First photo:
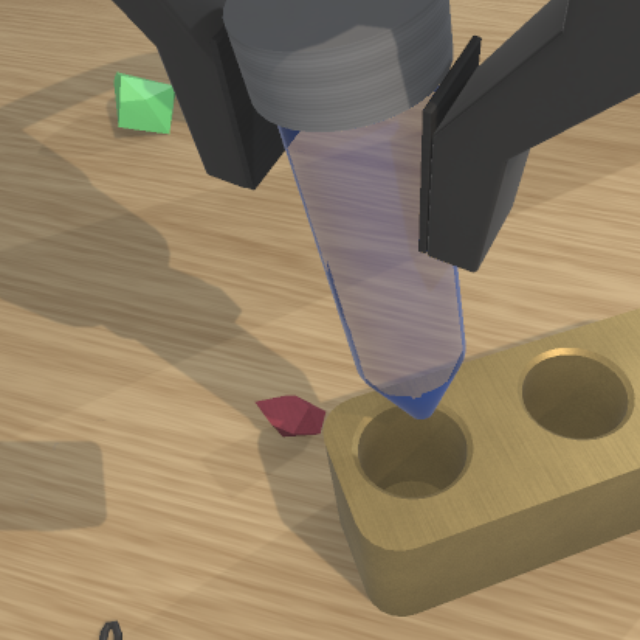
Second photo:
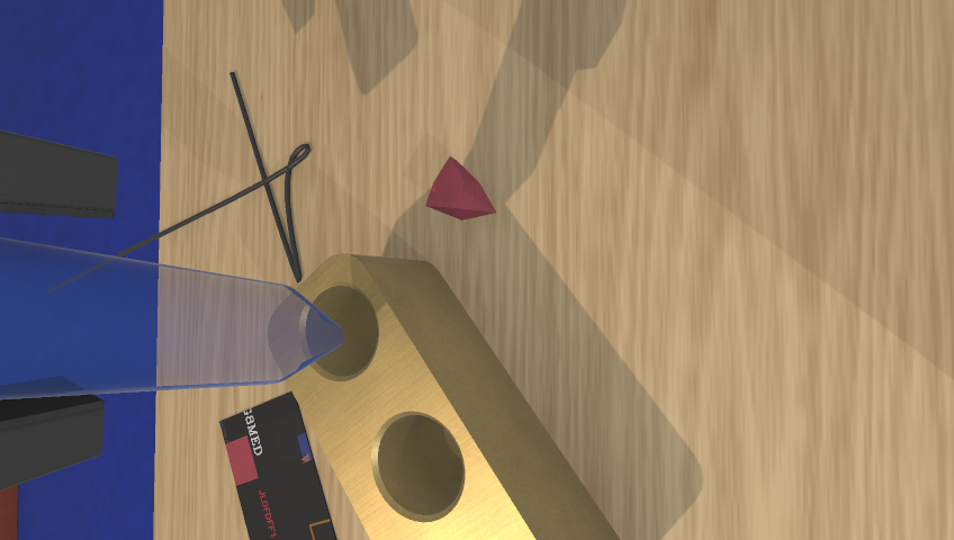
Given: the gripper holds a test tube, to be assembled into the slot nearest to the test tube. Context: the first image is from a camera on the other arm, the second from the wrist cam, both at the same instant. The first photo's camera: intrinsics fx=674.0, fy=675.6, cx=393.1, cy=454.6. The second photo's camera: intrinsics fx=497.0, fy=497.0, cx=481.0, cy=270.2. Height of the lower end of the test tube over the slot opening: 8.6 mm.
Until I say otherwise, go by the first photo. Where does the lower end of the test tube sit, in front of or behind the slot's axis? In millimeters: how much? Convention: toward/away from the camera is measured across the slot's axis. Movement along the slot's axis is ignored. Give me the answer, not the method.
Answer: Behind, 6 mm

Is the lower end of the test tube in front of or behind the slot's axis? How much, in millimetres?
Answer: Behind, 6 mm

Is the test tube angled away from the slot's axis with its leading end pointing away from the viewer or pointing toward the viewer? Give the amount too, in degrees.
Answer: Away, 1°

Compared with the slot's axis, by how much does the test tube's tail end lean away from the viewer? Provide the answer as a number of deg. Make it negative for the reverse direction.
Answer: -1

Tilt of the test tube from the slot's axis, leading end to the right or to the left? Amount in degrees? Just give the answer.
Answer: Right, 8°

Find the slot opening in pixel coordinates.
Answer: (412, 445)

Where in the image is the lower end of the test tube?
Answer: (421, 409)

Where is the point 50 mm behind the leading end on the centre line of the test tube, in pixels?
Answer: (392, 271)

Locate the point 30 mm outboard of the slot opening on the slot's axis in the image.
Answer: (412, 377)

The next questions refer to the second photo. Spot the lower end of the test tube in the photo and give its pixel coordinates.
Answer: (336, 336)

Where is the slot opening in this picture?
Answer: (337, 331)

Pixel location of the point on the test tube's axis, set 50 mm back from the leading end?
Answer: (182, 328)

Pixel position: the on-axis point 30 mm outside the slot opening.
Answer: (266, 340)

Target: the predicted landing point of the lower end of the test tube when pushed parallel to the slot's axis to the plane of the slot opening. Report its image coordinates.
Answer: (353, 334)

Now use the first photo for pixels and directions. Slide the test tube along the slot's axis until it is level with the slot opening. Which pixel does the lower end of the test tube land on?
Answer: (421, 427)

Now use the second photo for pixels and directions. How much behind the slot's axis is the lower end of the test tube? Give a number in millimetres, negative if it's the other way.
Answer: -7
